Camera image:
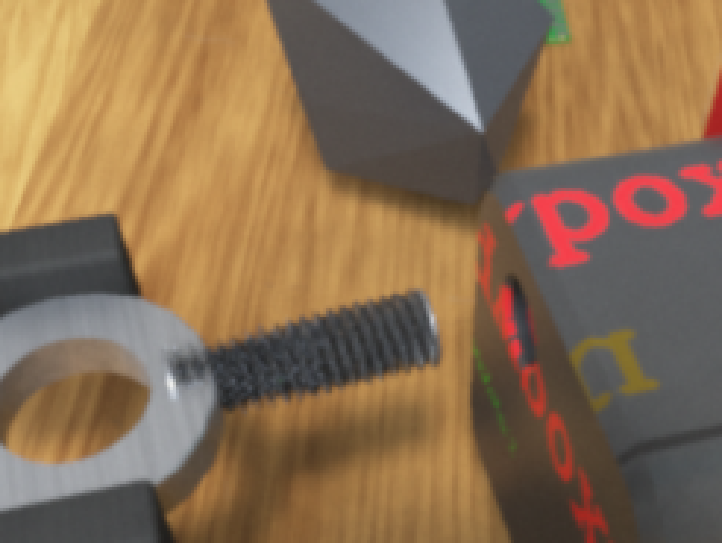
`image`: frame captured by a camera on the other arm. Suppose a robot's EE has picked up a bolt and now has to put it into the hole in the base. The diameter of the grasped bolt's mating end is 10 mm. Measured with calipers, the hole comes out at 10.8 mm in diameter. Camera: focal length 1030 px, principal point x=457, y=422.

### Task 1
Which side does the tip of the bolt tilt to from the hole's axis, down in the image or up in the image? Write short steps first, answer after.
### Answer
Tip at x=429, y=326
30 mm back along its center line: x=173, y=390
If it were straight, that would be at x=171, y=377
The difference has a component of 13.4 px down in the image
At about 8.96 px/mm, that's 13.4 / 8.96 = 1.5 mm
Its rear end leans asin(1.5 / 30) = 3° that way, so its tip points up in the image
Answer: Up
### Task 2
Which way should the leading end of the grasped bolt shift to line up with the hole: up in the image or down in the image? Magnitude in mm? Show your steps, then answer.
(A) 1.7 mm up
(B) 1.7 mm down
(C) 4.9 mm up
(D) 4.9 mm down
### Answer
Tip at x=429, y=326, hole at x=518, y=324
Gap along the axis ≈ 10.6 mm
Pushed straight in, it lands at x=514, y=309
Its miss has a component of 14.6 px up in the image
Scale that way ≈ 8.41 px/mm
Offset = 14.6 / 8.41 = 1.7 mm
Answer: B
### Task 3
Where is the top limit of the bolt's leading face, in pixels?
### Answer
x=419, y=286
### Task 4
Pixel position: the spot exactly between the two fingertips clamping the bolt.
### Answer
x=148, y=394
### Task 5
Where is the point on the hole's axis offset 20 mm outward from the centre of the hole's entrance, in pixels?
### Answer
x=354, y=356
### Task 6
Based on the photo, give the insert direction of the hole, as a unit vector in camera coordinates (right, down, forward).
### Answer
[0.96, -0.21, 0.18]
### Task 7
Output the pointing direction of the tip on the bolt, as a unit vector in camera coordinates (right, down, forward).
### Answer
[0.94, -0.26, 0.21]
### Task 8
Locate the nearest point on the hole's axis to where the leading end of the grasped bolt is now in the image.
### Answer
x=432, y=341
